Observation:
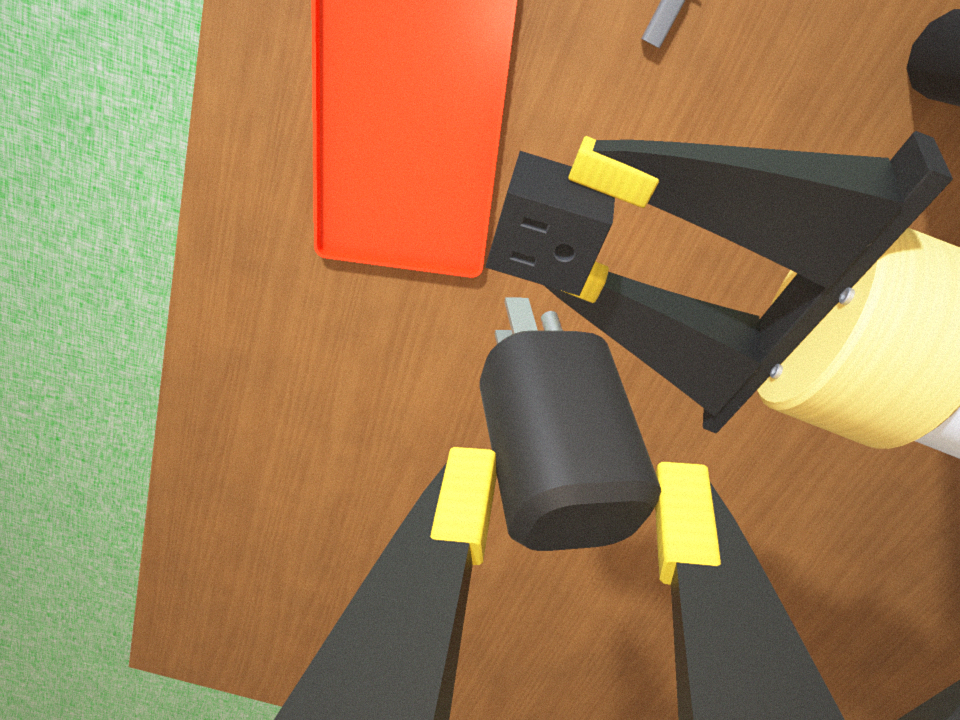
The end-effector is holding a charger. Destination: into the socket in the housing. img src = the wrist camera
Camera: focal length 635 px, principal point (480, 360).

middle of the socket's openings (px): (545, 247)
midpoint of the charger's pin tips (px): (528, 315)
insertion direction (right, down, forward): [0.19, -0.71, 0.68]
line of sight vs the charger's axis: 49°
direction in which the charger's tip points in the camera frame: [-0.16, -0.77, 0.62]
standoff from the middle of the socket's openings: 26.0 mm
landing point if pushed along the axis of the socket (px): (540, 258)
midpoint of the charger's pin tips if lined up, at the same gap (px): (533, 304)
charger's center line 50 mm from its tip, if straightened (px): (496, 465)

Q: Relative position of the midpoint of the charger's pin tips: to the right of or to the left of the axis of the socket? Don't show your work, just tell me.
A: left

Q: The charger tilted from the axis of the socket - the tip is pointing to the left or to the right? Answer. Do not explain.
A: left

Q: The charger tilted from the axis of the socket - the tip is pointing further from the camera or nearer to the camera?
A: nearer

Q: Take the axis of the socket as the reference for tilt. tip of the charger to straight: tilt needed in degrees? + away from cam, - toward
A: +3°

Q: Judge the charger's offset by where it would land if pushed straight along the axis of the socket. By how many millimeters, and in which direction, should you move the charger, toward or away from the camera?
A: 4.4 mm toward the camera

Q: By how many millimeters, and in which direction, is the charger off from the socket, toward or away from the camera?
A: 4.4 mm away from the camera
